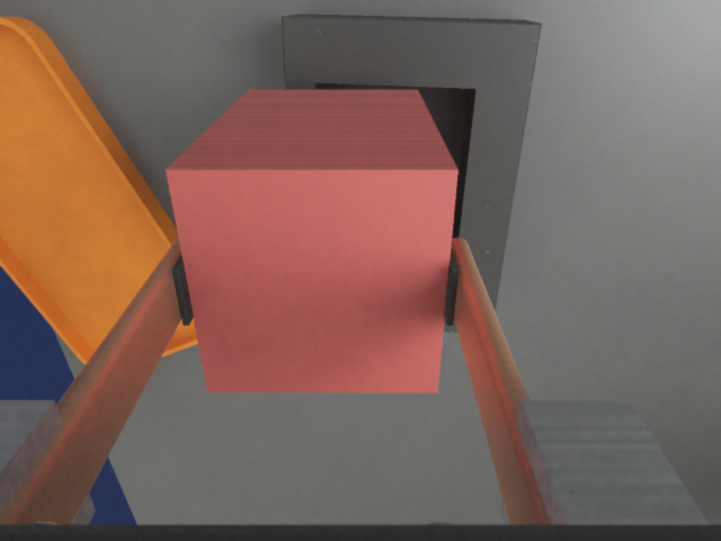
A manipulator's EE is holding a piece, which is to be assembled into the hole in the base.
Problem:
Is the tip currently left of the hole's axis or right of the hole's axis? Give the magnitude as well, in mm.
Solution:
Left, 19.4 mm
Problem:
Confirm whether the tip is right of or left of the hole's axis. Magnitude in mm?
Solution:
Left, 19.4 mm
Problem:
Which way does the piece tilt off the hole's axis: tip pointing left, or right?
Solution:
Left
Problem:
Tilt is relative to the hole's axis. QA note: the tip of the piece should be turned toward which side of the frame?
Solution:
Right
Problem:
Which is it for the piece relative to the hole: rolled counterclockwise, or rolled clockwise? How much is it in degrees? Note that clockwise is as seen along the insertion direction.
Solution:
Counterclockwise, 1°
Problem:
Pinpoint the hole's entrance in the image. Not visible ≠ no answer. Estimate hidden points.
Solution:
(390, 165)
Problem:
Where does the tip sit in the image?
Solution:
(335, 171)
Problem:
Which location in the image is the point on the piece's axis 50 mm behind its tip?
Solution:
(327, 225)
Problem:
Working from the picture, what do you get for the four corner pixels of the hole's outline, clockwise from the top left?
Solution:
(314, 82), (476, 88), (458, 238), (317, 230)
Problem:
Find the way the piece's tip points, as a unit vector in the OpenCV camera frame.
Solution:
[0.00, -0.49, 0.87]
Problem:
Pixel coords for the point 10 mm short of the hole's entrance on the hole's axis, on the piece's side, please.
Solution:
(389, 172)
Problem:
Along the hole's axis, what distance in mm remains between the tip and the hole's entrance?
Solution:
14.0 mm
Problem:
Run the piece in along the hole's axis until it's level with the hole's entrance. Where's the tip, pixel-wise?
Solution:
(340, 161)
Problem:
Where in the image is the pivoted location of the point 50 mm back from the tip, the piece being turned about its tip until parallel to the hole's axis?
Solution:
(310, 221)
